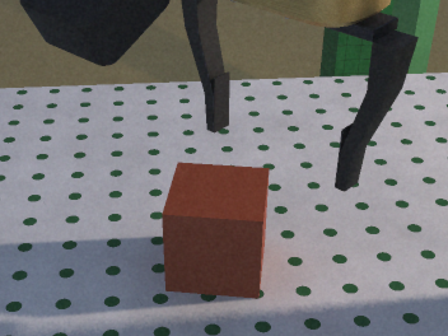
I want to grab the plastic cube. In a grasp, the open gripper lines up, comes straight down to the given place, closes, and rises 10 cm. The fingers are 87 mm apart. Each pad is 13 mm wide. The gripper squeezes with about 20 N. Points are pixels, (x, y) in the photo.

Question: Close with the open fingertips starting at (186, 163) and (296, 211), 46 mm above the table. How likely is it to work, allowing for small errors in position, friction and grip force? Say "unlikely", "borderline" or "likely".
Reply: unlikely
